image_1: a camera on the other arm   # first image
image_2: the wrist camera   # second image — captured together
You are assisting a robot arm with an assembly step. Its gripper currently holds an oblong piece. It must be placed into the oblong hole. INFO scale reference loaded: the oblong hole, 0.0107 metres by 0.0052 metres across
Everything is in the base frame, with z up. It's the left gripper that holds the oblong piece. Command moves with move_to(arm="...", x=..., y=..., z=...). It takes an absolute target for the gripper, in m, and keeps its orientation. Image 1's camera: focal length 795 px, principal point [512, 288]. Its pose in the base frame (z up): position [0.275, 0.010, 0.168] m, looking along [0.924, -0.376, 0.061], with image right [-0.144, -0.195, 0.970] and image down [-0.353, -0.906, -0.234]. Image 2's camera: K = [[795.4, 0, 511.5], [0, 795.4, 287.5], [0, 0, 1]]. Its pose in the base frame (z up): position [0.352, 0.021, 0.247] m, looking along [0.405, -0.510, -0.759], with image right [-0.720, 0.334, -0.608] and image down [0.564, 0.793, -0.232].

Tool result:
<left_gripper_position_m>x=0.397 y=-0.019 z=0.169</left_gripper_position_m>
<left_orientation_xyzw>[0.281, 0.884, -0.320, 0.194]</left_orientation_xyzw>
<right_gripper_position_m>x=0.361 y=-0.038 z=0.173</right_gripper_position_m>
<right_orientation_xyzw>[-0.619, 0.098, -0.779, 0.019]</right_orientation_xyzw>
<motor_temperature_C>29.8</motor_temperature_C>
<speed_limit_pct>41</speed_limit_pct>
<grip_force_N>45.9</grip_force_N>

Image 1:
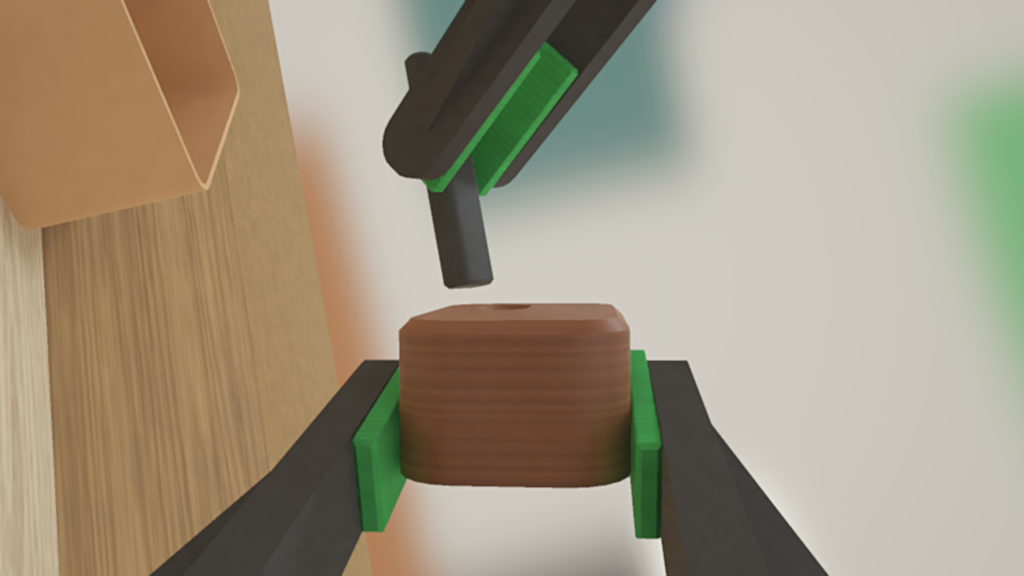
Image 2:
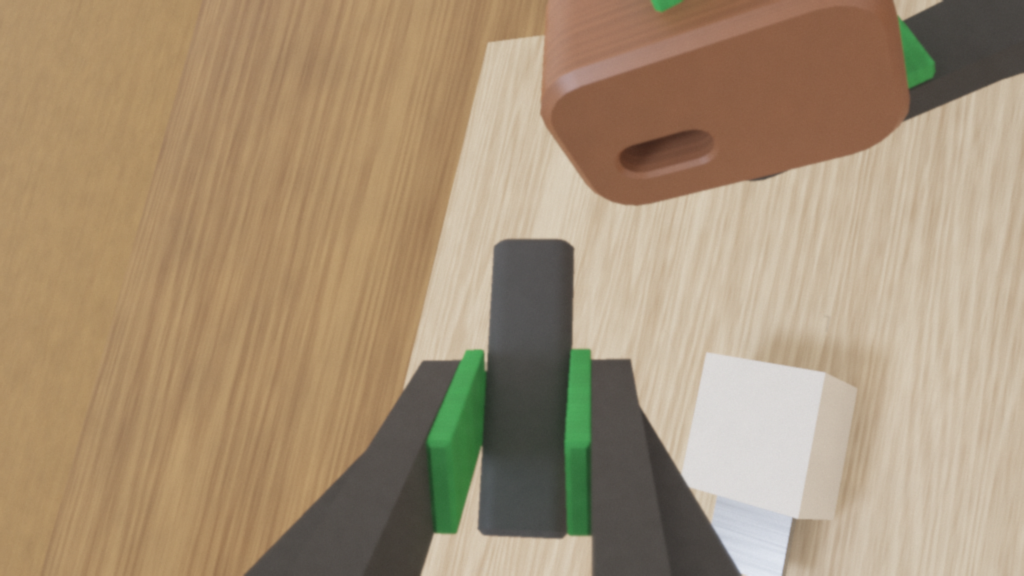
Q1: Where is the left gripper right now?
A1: x=0.397 y=-0.019 z=0.169
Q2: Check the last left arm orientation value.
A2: [0.281, 0.884, -0.320, 0.194]
